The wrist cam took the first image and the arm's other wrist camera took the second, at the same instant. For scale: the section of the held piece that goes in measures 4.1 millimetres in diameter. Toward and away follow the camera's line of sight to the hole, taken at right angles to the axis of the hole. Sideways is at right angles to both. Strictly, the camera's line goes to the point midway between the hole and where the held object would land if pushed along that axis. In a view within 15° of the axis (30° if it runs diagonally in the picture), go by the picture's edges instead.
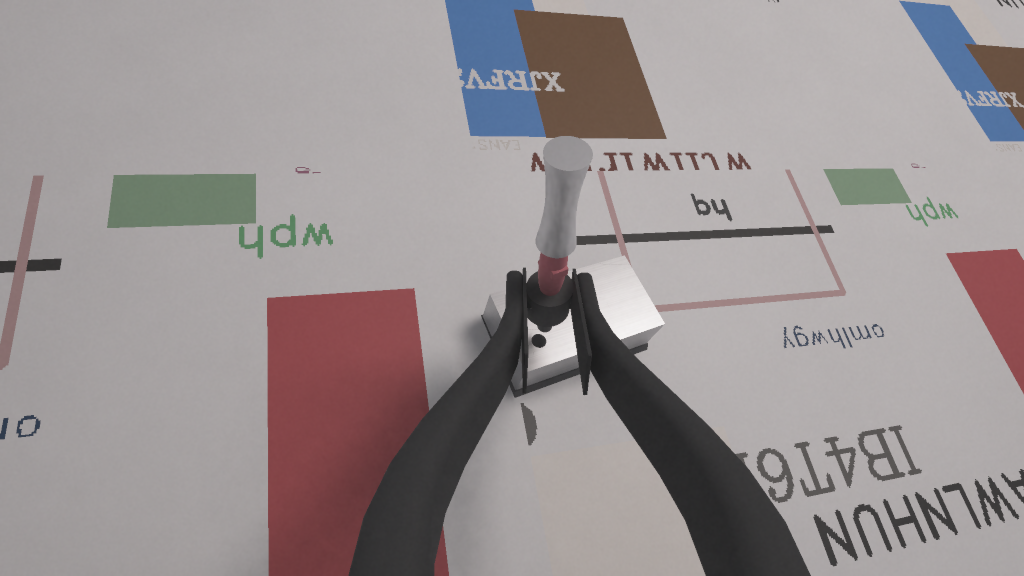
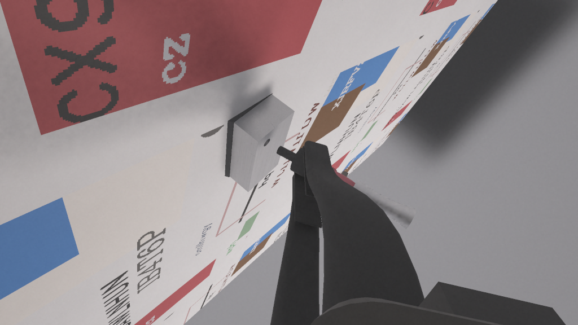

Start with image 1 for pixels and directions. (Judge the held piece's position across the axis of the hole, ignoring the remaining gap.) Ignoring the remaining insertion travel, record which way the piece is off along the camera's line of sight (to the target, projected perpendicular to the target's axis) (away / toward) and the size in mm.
Away, 1.5 mm
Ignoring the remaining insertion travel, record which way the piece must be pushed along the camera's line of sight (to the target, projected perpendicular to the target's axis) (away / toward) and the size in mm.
Toward, 1.5 mm
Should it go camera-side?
Yes.
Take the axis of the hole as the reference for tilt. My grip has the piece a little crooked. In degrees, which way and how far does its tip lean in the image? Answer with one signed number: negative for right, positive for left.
-10°
